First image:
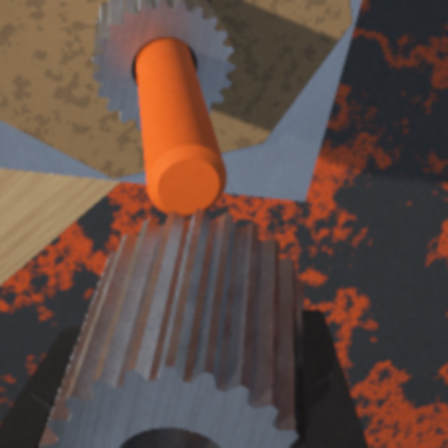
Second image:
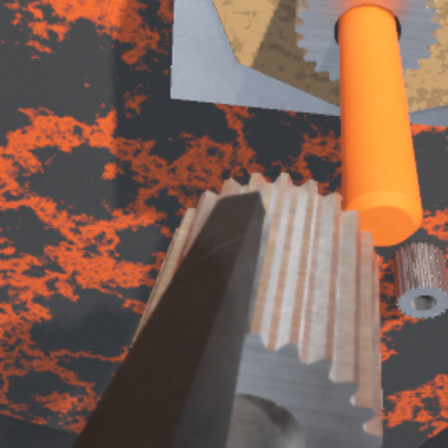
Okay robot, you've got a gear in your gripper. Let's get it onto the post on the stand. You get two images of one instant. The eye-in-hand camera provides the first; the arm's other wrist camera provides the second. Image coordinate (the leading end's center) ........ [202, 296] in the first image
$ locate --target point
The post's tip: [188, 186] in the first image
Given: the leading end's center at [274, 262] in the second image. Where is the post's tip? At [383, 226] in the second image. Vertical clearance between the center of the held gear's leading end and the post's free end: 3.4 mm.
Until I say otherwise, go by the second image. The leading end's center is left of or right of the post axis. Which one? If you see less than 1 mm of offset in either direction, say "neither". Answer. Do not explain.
Left
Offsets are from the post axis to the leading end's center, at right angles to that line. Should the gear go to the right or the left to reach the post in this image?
The right
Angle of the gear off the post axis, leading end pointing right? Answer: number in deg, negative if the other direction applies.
3
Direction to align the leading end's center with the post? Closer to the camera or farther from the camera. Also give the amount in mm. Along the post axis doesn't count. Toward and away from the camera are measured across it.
Closer, 2.4 mm
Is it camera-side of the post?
No.
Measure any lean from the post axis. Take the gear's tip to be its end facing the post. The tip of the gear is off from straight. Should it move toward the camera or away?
toward
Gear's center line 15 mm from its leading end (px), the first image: [186, 396]
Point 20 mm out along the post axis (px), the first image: [209, 292]
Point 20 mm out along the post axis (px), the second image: [396, 388]
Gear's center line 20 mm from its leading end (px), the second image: [249, 406]
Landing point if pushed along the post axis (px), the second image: [276, 239]
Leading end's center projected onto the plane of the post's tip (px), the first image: [199, 279]
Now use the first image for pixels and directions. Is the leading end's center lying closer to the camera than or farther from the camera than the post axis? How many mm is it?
Farther, 14.3 mm
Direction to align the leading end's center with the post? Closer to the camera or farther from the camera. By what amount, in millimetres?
Closer, 14.3 mm
